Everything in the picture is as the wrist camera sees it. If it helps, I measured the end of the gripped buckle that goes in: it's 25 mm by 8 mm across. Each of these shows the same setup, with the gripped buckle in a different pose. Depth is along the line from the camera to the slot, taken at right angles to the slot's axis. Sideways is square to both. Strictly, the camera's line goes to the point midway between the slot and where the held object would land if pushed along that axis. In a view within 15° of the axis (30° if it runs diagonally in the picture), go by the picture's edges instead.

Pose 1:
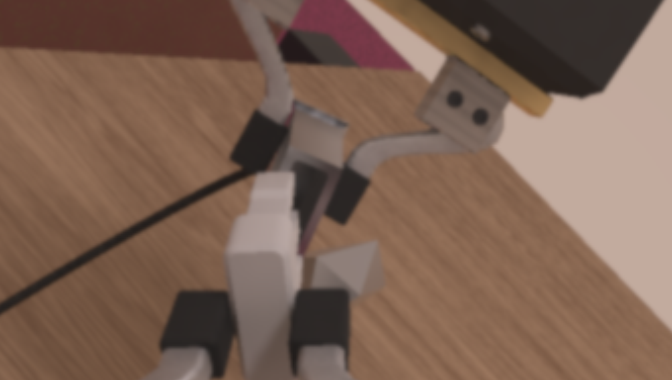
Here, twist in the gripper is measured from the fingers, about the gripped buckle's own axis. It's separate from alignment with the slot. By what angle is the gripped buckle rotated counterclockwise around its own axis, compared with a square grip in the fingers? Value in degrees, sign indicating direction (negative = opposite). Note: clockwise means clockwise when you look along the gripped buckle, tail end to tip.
0

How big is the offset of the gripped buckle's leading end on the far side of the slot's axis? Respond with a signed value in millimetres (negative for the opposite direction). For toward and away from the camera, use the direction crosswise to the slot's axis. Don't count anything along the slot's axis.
-0.9
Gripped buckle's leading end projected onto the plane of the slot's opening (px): [282, 208]
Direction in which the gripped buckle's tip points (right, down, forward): [-0.09, -0.54, 0.84]
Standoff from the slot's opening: 6.6 mm

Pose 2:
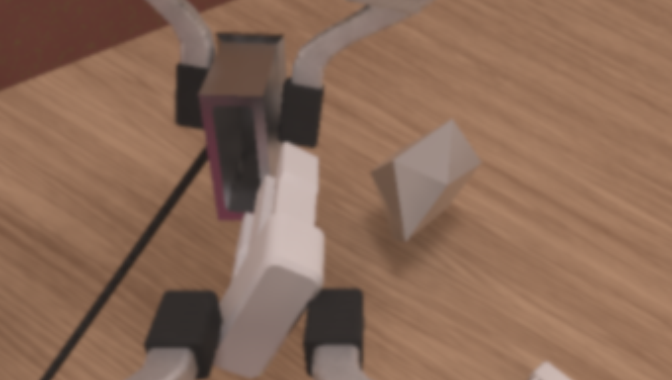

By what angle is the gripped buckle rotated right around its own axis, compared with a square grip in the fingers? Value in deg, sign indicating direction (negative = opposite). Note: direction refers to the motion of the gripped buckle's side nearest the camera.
31

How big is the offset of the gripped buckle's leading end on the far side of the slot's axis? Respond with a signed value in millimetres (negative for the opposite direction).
1.2
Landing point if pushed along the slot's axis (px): [281, 178]
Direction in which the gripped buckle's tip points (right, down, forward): [-0.06, -0.69, 0.72]
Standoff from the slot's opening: 4.9 mm

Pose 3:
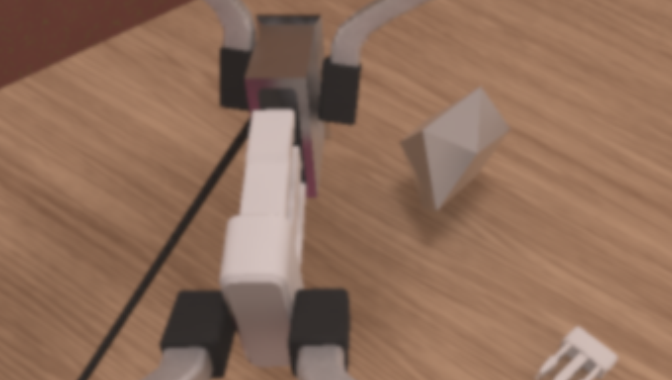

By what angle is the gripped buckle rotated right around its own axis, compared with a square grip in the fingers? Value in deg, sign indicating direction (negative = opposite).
0

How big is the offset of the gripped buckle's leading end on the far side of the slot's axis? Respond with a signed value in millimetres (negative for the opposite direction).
-5.5
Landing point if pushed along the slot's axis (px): [287, 120]
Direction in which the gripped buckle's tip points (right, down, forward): [-0.03, -0.84, 0.54]
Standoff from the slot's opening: 14.6 mm

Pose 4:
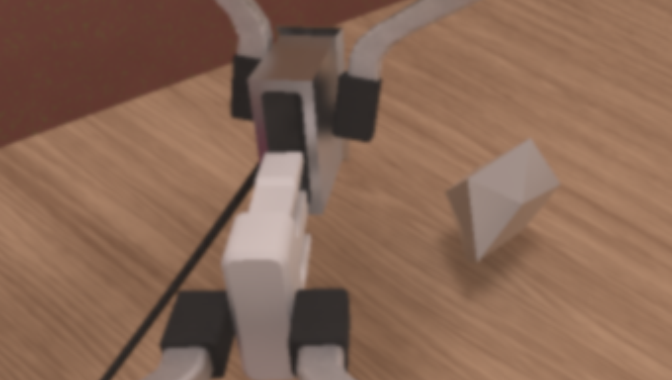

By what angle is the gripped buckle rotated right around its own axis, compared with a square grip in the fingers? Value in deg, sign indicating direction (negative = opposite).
0

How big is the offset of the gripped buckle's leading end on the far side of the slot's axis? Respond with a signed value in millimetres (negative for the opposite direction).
9.8
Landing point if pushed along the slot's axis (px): [290, 196]
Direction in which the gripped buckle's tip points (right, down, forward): [-0.03, -0.64, 0.77]
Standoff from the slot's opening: 1.6 mm

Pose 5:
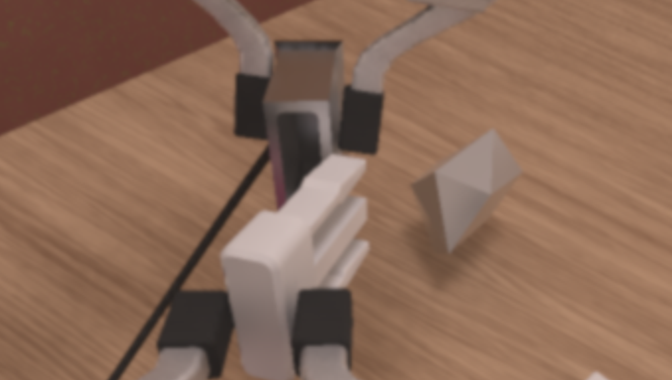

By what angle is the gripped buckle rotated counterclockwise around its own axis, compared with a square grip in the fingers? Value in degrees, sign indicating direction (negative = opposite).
0

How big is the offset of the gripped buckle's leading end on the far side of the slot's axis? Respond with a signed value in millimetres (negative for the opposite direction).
5.6
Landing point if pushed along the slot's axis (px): [350, 200]
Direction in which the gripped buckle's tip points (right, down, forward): [0.32, -0.61, 0.72]
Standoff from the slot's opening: 1.6 mm

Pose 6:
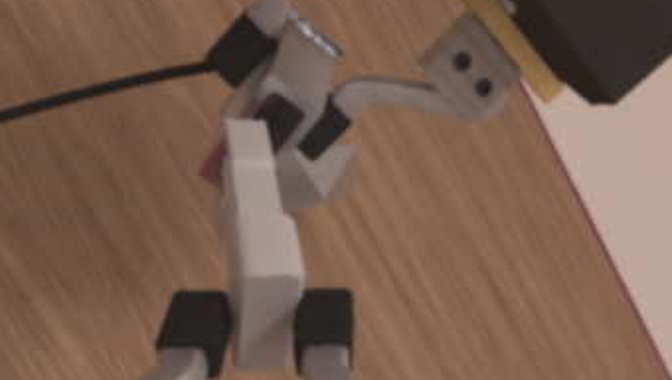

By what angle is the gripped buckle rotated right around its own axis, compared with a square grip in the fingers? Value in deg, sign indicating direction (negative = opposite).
13

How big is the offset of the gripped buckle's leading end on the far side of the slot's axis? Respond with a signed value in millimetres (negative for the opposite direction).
2.1
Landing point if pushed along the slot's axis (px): [247, 150]
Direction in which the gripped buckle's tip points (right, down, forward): [-0.23, -0.79, 0.56]
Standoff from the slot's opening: 6.3 mm

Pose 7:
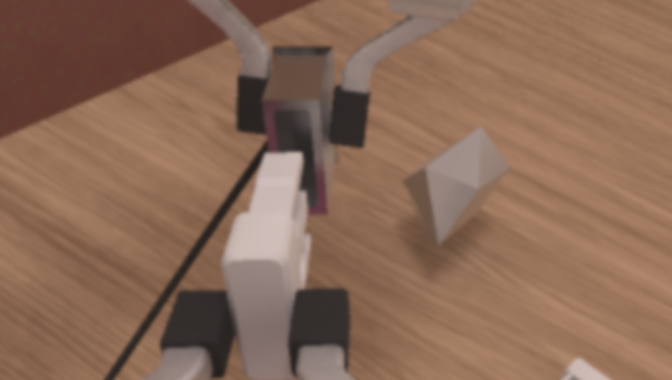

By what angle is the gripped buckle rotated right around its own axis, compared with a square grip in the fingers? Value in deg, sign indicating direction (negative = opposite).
0

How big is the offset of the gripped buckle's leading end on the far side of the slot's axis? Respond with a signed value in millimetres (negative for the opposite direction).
0.0
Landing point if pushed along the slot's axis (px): [296, 160]
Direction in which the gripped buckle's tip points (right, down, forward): [-0.03, -0.64, 0.77]
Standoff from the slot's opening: 19.1 mm

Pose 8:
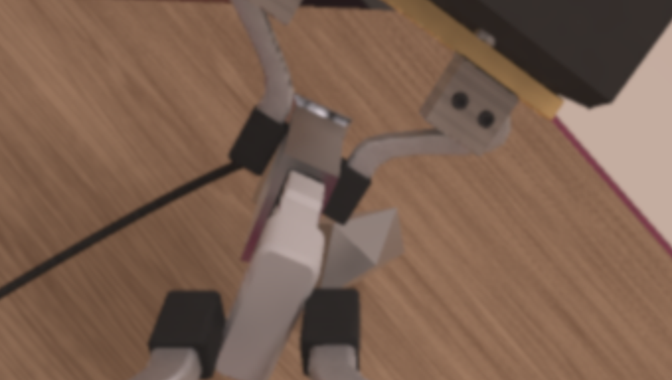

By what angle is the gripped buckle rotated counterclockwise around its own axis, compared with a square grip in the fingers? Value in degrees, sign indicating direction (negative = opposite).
-27

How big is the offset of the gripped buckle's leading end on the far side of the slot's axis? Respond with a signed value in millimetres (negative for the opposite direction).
-2.2
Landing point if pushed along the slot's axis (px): [290, 212]
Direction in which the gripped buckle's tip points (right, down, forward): [-0.04, -0.54, 0.84]
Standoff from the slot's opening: 4.1 mm
